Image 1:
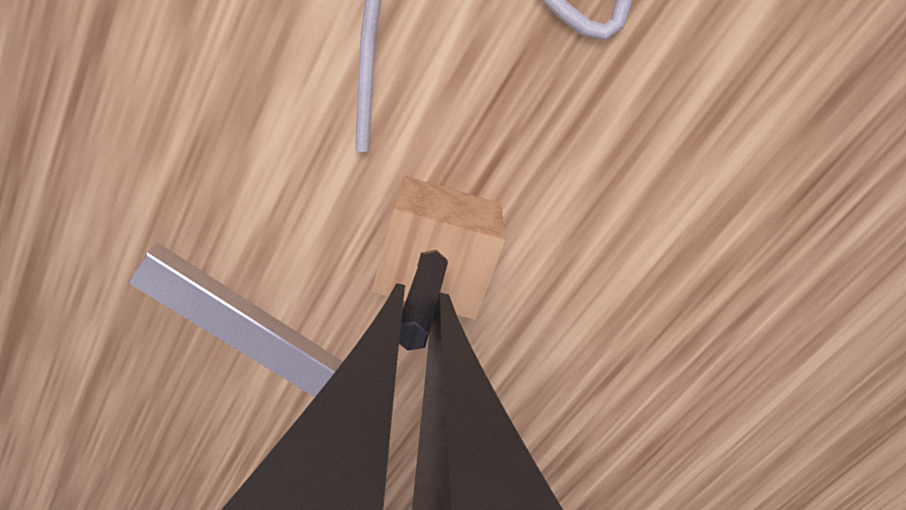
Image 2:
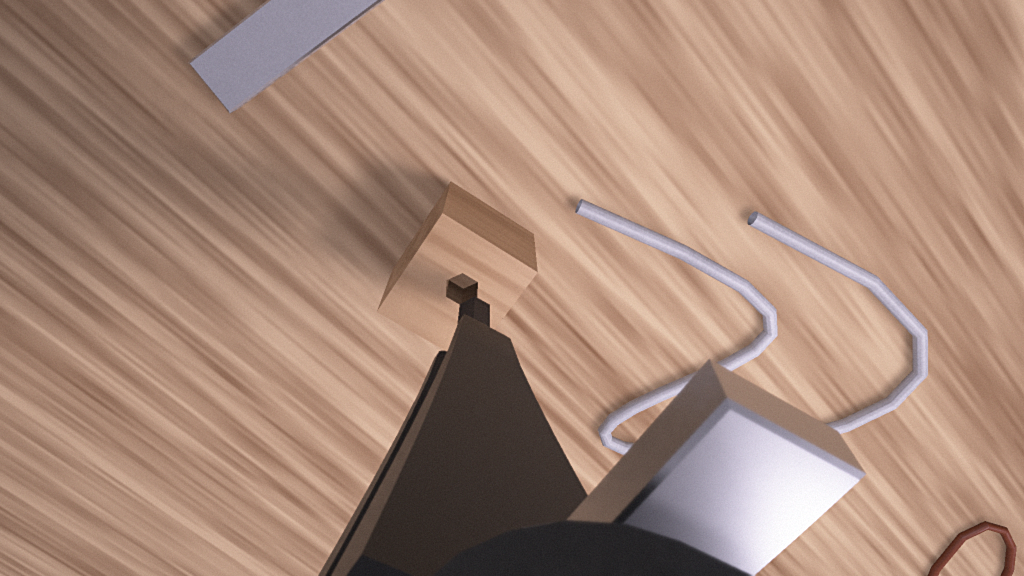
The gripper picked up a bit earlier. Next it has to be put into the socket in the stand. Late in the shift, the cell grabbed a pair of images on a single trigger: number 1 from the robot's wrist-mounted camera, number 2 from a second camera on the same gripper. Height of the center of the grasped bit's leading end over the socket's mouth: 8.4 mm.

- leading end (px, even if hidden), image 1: (433, 264)
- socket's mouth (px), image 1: (432, 263)
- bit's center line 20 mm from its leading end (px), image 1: (422, 301)
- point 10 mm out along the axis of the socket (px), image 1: (430, 279)
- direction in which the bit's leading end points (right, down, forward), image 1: [0.12, -0.46, 0.88]
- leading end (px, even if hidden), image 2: (474, 311)
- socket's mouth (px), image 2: (461, 289)
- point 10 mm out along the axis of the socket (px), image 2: (459, 306)
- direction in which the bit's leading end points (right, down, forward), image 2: [-0.03, -0.35, 0.94]
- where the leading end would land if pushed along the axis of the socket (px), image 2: (476, 297)
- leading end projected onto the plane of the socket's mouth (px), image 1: (435, 250)
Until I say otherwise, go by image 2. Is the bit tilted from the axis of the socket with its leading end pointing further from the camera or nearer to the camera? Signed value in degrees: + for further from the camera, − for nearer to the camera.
5
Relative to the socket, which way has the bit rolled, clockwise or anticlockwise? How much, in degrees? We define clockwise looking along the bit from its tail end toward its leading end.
3° anticlockwise
